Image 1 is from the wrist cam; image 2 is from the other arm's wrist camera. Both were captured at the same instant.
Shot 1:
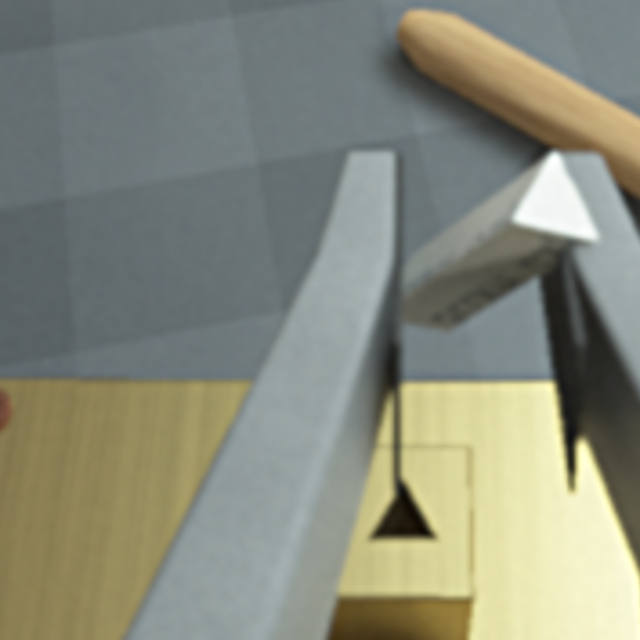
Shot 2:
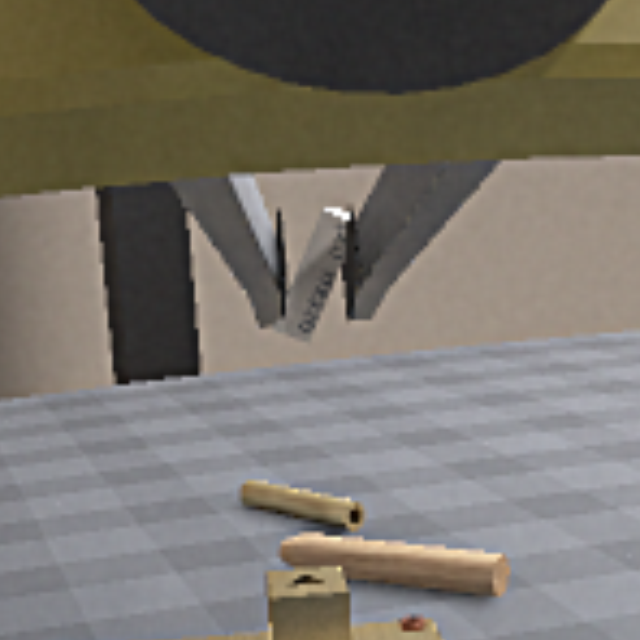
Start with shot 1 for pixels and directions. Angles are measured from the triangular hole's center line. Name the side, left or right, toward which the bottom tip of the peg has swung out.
left

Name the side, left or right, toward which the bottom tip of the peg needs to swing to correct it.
right

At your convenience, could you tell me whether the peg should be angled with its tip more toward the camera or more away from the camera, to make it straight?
Toward

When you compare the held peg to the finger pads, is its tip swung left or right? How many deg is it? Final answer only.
25° left

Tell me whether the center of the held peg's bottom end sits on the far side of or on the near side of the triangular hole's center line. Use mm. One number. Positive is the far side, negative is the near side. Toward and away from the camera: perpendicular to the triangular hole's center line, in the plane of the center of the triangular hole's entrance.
0.0
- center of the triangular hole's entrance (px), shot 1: (403,519)
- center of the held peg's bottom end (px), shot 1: (411,300)
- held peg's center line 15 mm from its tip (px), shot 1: (487,249)
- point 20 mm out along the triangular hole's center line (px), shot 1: (405,447)
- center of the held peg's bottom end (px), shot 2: (290,333)
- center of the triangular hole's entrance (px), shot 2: (305,580)
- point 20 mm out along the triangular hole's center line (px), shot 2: (300,489)
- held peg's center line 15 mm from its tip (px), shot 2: (317,267)
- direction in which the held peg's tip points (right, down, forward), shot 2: [-0.35, 0.82, 0.45]
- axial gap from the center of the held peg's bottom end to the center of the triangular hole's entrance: 52.8 mm
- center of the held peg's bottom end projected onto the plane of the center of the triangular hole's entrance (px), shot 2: (306,580)
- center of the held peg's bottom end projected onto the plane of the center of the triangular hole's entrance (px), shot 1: (405,519)

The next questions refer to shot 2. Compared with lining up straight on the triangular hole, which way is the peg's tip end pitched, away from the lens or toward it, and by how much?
Away from the lens, 8°
